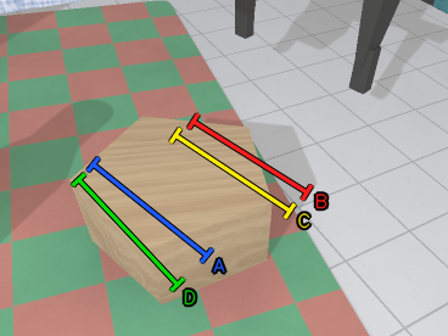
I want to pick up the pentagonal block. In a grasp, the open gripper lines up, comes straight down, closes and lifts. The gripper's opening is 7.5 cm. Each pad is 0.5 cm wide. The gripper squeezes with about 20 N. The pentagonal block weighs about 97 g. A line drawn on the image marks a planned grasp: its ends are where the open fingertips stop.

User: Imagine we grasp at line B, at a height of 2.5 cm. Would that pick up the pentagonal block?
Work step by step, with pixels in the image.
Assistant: Open fingertips: (193, 121) and (306, 192)
Way in: clear.
The fingers overlap it by 1.2 cm from their tips.
They only catch its edge, so the first finger pushes it aside.
Answer: No
